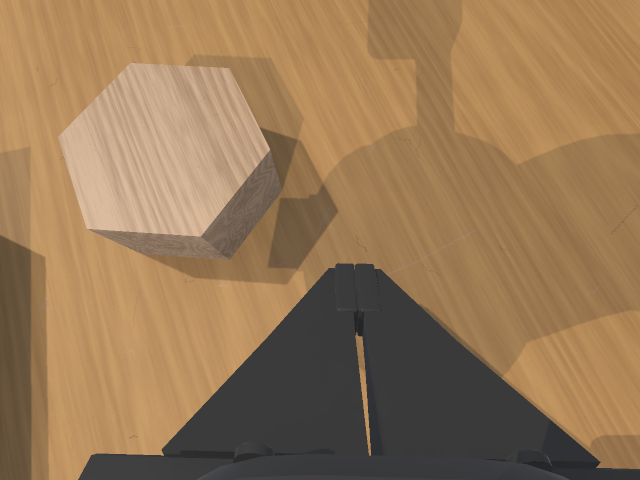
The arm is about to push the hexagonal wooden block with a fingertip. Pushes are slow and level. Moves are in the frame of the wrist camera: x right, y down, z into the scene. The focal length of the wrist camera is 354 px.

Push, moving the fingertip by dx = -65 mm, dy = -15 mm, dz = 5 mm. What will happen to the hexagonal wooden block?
It slides, and turns clockwise by about 30° (seen from above).

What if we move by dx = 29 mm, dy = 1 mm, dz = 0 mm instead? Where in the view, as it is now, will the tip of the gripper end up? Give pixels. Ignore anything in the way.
(450, 279)

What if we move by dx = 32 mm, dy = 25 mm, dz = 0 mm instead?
(457, 358)

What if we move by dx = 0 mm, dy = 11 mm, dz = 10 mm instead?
(350, 306)
